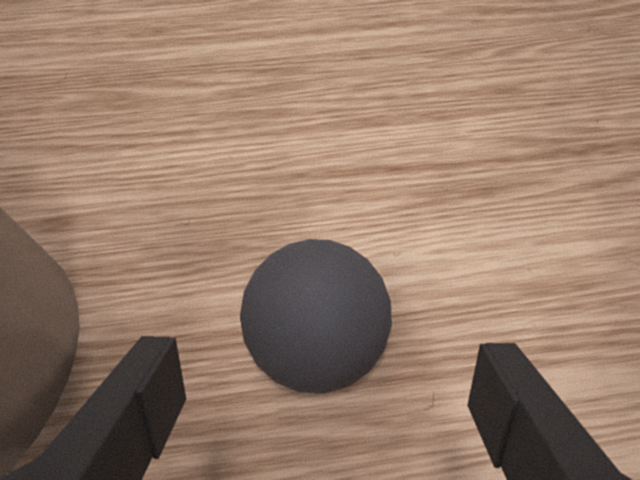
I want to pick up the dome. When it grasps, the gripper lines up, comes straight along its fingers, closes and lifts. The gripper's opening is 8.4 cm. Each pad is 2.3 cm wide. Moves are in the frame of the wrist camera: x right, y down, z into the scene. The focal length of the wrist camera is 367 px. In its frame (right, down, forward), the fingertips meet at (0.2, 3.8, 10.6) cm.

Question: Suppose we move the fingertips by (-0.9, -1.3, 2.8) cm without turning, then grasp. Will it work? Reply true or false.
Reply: false

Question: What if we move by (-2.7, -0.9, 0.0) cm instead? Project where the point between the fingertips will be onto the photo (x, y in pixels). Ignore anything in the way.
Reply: (233, 342)

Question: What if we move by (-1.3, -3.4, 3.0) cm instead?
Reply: (289, 251)

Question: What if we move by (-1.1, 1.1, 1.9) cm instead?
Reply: (292, 384)
